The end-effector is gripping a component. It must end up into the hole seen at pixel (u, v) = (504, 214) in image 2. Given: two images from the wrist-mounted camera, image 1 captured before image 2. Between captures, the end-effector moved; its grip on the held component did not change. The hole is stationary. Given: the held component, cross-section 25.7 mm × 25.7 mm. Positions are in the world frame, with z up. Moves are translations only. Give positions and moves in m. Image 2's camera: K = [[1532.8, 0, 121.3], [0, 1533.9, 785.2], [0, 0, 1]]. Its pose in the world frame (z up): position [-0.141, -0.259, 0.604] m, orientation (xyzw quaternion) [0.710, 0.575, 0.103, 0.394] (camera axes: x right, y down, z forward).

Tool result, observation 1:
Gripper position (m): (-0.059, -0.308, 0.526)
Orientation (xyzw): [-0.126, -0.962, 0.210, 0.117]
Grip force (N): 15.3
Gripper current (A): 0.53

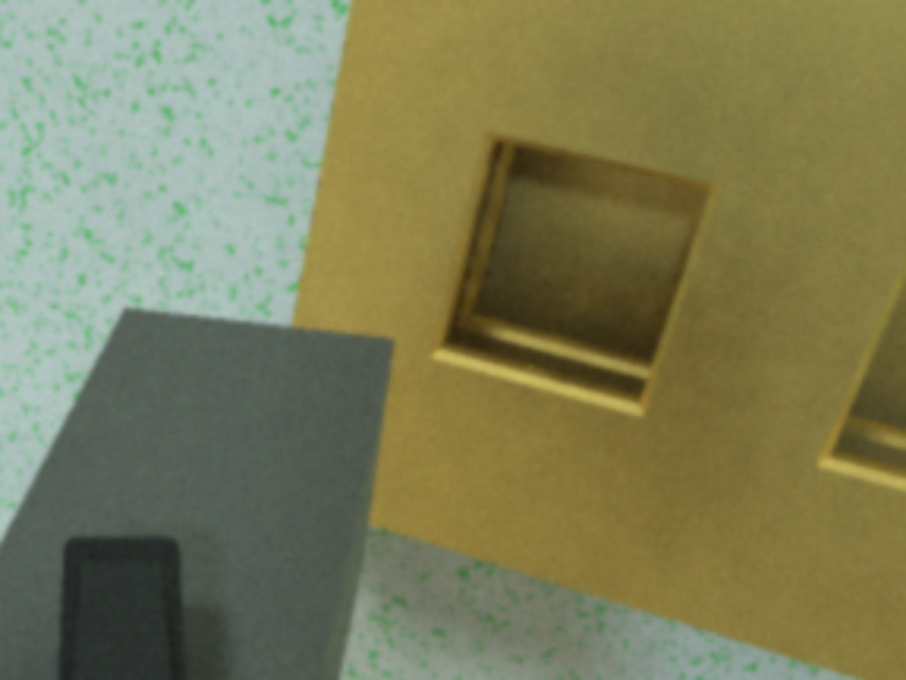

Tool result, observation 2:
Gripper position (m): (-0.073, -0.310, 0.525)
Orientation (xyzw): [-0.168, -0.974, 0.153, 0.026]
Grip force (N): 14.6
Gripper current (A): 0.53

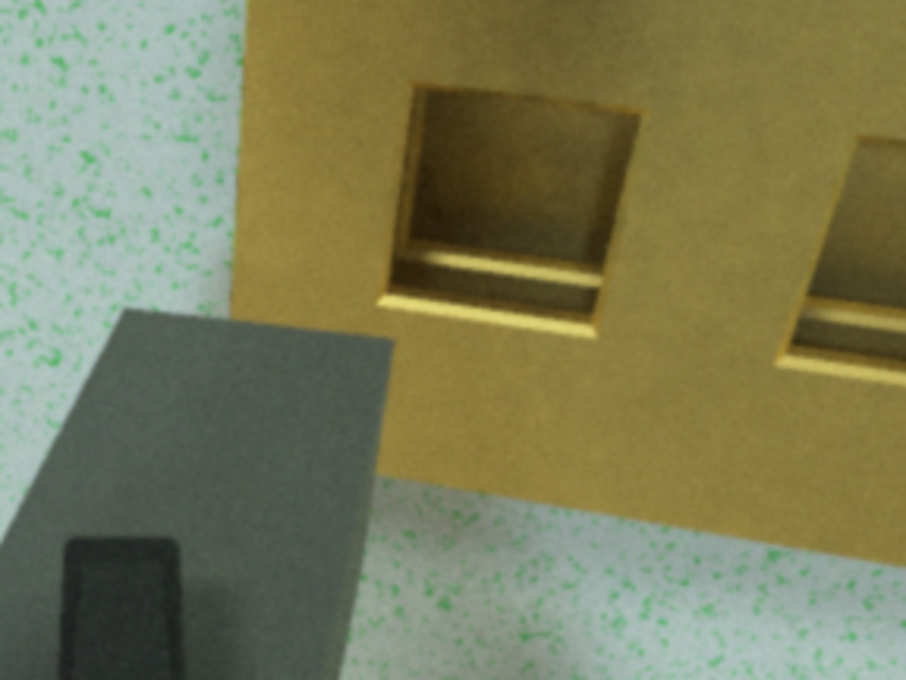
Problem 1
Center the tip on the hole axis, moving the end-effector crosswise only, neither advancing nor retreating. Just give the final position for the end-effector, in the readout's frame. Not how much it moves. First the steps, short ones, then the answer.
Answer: Now at (-0.073, -0.310, 0.525)
Move by (0.005, 0.016, 0.000)
x: -0.073 + 0.005 = -0.068
y: -0.310 + 0.016 = -0.294
z: 0.525 + 0.000 = 0.525
So: (-0.068, -0.294, 0.525)
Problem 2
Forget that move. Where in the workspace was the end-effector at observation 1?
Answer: (-0.059, -0.308, 0.526)
